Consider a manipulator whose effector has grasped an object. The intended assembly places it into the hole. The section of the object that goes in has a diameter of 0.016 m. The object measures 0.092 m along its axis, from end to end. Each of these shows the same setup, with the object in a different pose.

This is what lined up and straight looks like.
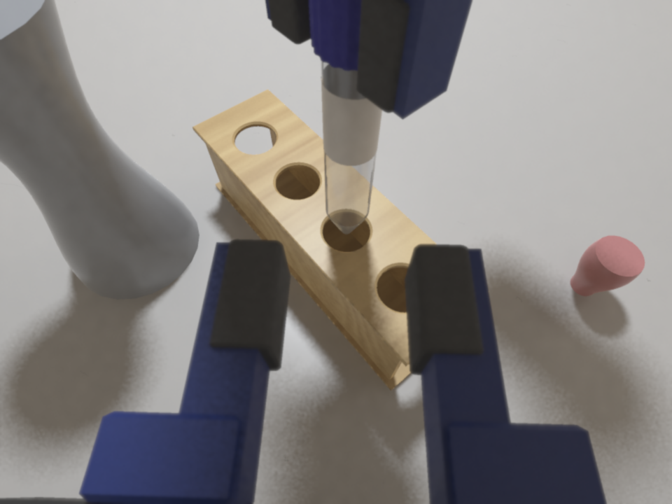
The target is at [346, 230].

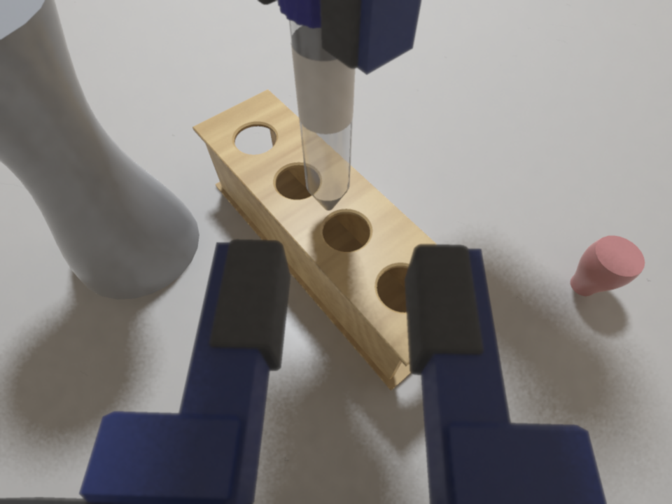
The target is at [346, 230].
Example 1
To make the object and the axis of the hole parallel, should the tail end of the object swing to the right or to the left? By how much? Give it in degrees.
right, 0.3°
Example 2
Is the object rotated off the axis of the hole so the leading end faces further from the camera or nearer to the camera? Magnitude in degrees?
further, 0.4°
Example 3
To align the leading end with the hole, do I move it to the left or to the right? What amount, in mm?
right, 7.1 mm
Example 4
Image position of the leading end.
[328, 206]
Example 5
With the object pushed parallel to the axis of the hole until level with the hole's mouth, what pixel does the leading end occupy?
[328, 213]

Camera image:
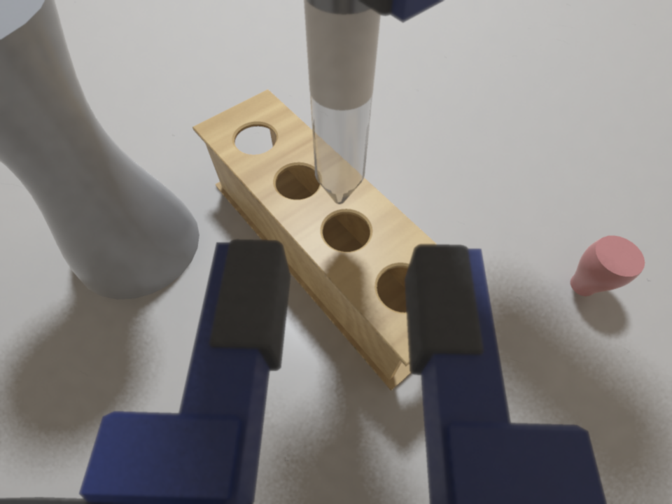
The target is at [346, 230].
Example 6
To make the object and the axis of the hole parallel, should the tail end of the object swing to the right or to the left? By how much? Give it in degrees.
0.0°
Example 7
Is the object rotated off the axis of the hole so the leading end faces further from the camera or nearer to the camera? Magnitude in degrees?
0.0°
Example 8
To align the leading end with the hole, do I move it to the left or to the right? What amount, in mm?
right, 3.0 mm
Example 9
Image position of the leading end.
[339, 199]
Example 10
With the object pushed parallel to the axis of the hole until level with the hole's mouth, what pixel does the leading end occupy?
[338, 231]

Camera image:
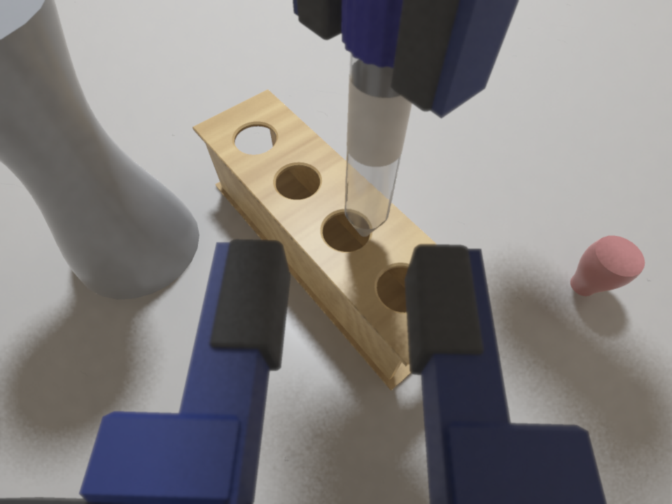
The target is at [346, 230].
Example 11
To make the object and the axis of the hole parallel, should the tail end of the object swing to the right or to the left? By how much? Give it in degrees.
0.0°
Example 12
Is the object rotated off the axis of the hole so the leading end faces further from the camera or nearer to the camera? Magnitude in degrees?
0.0°
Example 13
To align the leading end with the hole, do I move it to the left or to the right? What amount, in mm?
left, 7.0 mm
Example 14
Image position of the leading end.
[364, 232]
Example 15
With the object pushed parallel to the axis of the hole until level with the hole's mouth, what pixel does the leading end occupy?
[363, 236]

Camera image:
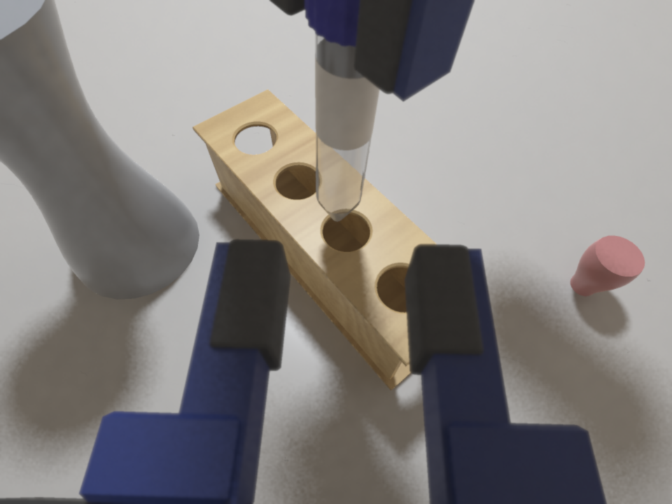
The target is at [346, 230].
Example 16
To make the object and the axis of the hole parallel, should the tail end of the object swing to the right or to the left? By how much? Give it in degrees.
left, 2.2°
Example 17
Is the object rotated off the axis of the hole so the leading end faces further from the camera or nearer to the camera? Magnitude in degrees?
further, 2.2°
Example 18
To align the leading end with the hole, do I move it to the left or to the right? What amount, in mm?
right, 3.8 mm
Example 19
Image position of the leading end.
[337, 216]
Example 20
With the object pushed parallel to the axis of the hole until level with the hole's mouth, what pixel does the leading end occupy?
[337, 227]

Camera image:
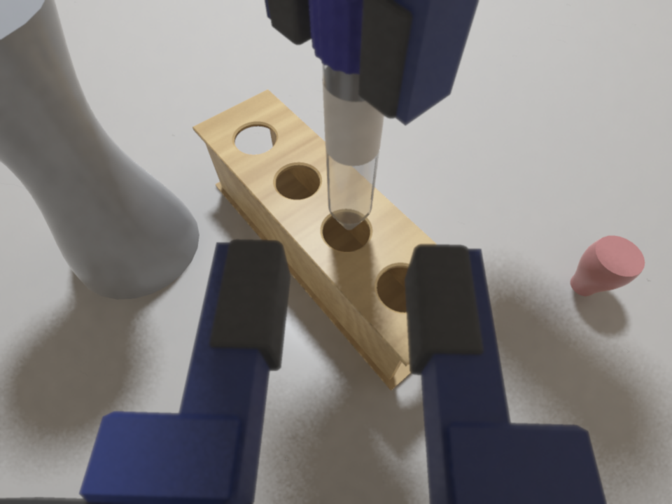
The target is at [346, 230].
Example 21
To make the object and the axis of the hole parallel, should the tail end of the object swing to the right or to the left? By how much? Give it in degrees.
right, 0.4°
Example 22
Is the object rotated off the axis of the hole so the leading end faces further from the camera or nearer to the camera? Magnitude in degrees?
further, 2.5°
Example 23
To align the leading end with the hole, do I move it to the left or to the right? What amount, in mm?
left, 1.0 mm
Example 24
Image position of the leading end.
[349, 225]
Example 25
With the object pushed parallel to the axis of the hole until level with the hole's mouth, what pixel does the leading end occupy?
[349, 227]

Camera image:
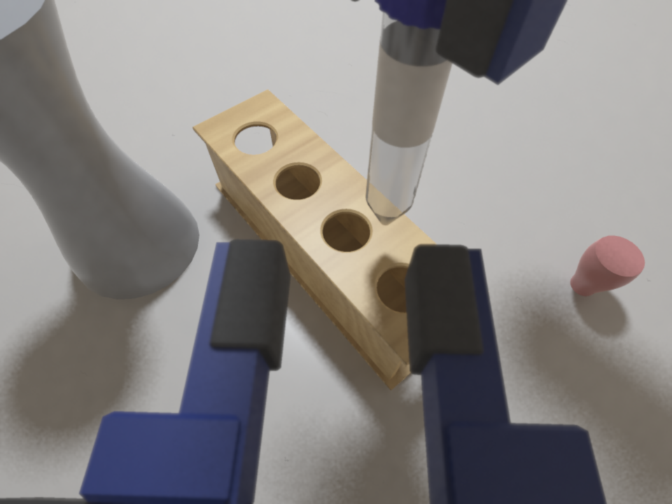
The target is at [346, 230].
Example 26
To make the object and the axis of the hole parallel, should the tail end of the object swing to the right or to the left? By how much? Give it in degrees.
right, 0.5°
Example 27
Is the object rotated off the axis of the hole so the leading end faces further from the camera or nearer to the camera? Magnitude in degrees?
further, 1.5°
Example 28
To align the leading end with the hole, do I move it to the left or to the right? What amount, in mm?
left, 14.1 mm
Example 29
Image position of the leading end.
[385, 220]
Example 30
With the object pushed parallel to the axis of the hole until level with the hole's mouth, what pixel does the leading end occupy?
[381, 241]

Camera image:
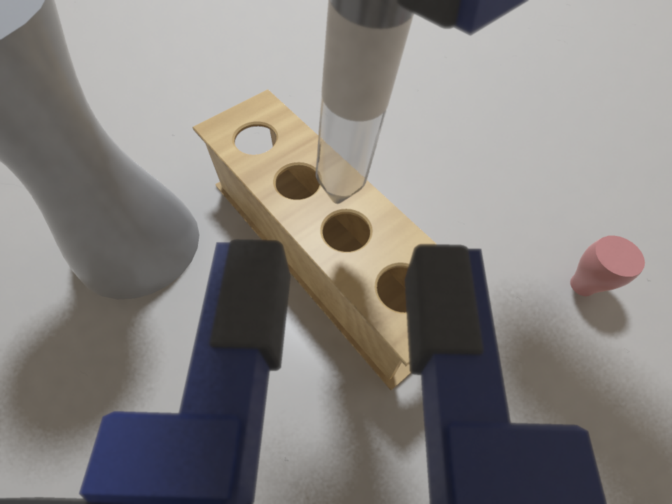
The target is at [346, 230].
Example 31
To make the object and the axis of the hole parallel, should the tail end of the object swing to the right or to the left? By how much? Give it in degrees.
left, 5.3°
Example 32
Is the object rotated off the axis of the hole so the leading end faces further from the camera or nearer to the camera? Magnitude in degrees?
further, 5.2°
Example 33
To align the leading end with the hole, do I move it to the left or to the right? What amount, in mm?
right, 3.7 mm
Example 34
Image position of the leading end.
[337, 198]
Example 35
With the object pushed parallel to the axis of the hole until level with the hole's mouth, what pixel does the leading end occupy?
[336, 237]
